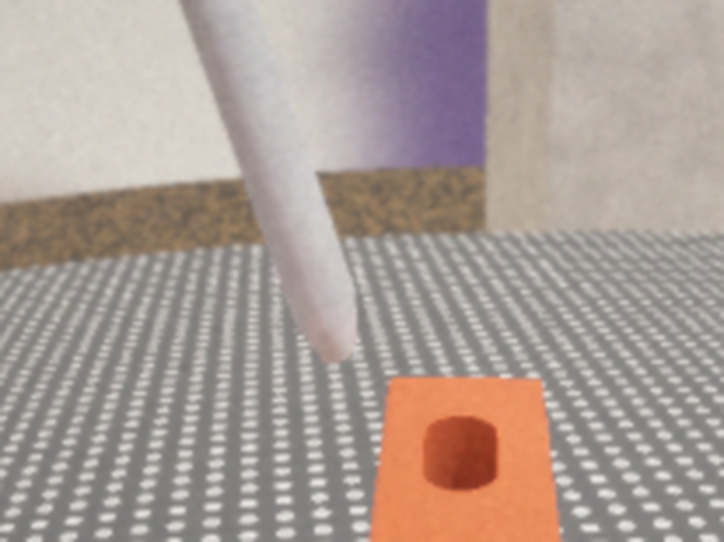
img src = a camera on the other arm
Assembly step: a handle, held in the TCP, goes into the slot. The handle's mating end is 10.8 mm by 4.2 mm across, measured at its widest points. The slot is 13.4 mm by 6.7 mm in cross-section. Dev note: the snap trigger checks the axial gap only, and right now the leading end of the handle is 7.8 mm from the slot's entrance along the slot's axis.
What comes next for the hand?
Tilt the handle's tail end 16° right and 5° towards the camera, pivoting on its leading end. Turn it 2° counterclockwise, as seen from its tail end. Move the handle 10.4 mm right and 5.9 mm towards the camera. Then guide it straight in.
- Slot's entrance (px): (460, 451)
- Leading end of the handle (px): (341, 349)
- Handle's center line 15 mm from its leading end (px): (287, 197)
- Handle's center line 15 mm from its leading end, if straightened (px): (333, 192)
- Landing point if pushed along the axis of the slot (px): (345, 423)
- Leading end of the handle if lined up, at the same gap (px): (460, 374)
